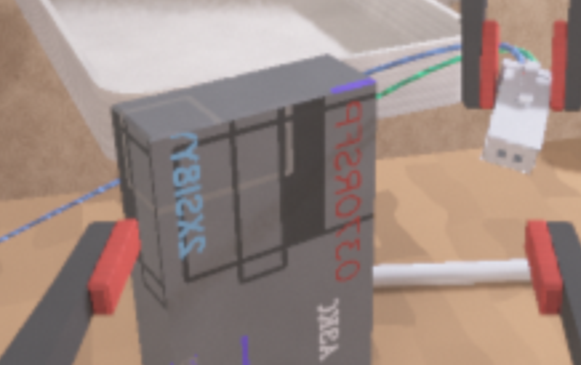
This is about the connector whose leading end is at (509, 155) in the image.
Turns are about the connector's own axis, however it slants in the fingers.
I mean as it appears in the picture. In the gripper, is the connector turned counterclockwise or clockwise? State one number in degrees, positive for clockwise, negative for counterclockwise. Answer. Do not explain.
17

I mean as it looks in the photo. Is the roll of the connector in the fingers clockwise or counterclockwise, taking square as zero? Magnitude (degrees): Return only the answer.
Clockwise, 17°

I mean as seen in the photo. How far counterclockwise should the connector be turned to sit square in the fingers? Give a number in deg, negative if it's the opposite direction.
17
